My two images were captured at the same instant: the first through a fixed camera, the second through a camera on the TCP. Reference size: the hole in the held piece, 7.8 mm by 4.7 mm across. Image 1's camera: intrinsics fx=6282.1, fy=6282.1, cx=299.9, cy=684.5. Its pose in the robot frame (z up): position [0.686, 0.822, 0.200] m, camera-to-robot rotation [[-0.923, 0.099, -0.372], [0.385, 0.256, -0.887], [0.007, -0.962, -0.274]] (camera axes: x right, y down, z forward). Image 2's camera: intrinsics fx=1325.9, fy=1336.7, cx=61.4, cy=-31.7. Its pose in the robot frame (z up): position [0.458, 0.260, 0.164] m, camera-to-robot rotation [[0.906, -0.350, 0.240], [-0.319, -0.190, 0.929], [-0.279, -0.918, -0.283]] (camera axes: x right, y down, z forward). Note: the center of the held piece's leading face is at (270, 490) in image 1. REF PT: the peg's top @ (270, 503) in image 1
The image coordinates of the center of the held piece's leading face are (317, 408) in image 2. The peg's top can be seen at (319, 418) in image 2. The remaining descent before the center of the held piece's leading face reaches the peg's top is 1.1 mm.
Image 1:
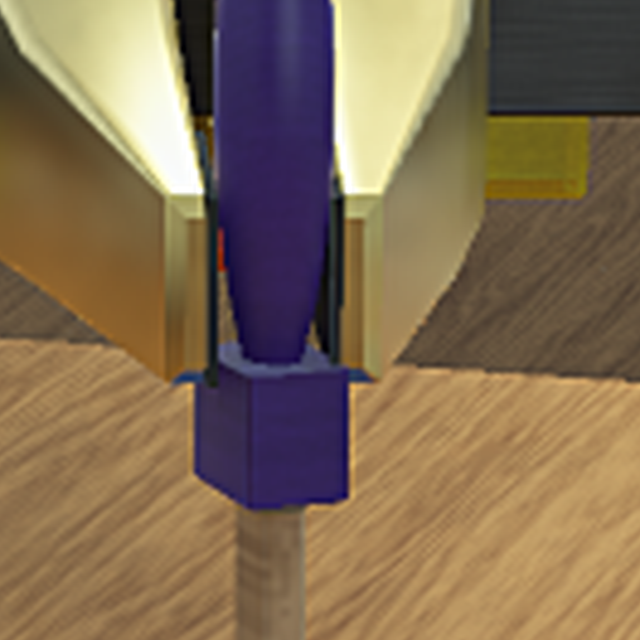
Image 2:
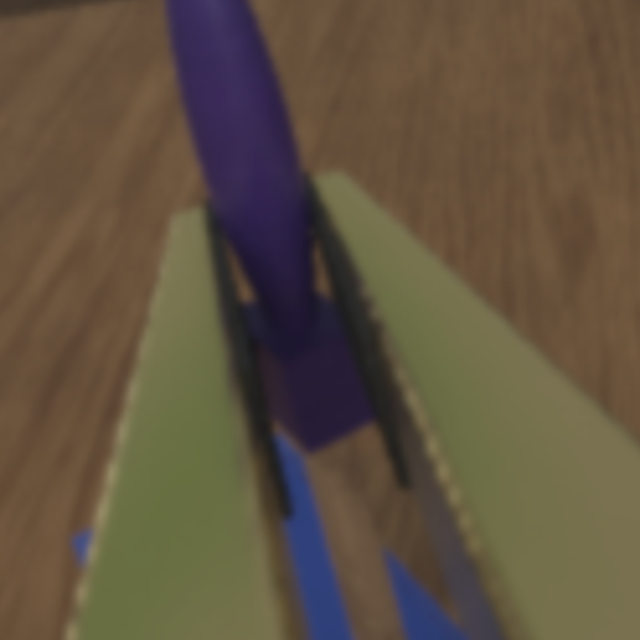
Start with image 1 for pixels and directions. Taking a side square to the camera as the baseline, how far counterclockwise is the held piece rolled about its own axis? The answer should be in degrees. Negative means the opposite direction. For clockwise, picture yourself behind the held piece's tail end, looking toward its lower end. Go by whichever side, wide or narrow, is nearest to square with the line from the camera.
23
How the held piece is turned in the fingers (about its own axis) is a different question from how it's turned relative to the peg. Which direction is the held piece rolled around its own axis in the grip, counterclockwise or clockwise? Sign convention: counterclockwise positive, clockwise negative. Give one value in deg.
19
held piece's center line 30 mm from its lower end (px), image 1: (274, 121)
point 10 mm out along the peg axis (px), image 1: (271, 382)
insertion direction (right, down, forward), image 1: [-0.01, 0.96, 0.27]
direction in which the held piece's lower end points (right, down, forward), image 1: [-0.01, 0.96, 0.27]
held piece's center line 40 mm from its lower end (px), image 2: (220, 55)
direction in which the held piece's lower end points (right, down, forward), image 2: [0.28, 0.92, 0.28]
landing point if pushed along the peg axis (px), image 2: (319, 417)
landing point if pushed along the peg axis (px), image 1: (270, 503)
